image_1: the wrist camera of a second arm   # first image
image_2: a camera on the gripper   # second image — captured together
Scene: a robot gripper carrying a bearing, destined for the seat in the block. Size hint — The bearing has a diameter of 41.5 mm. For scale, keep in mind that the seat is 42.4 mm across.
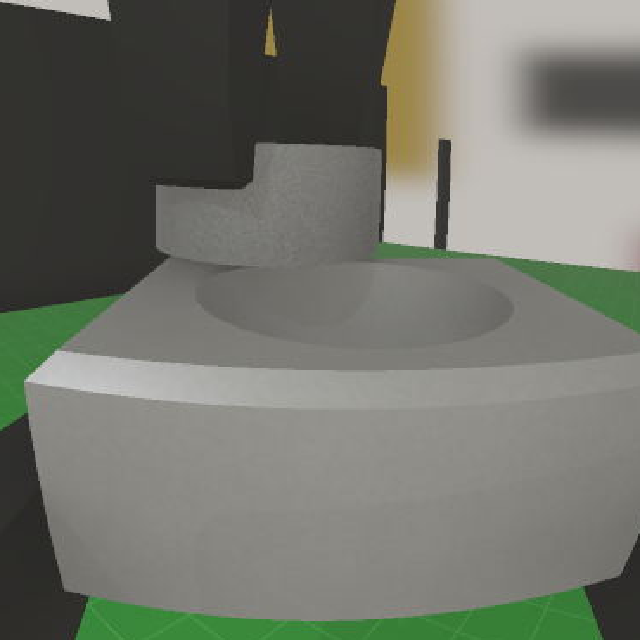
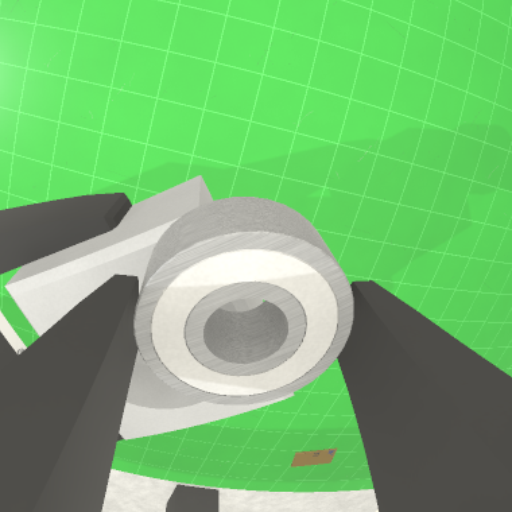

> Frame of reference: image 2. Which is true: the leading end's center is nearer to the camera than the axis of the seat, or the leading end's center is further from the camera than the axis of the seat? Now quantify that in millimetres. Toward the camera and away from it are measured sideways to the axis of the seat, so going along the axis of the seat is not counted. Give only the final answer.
Nearer, 25.0 mm
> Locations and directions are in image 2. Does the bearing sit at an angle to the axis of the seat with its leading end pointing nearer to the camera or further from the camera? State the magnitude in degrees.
0 deg
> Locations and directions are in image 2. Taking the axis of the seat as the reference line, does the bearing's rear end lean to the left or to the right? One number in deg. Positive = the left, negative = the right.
0
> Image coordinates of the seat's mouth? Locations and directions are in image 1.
(355, 292)
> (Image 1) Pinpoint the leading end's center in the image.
(266, 244)
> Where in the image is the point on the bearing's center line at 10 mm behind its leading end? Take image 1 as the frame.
(267, 191)
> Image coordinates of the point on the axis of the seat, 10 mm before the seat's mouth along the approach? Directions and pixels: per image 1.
(358, 218)
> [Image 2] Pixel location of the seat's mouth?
(154, 357)
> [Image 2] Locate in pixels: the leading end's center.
(239, 283)
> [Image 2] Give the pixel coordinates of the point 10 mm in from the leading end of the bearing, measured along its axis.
(242, 308)
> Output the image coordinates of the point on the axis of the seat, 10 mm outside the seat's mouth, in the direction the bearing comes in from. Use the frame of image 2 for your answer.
(149, 383)
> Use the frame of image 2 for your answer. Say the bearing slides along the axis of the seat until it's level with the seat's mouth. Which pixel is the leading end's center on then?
(238, 280)
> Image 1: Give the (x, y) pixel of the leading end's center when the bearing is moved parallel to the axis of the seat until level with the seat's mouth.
(266, 251)
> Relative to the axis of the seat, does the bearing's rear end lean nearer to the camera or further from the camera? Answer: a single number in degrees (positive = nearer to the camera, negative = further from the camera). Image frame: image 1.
-1
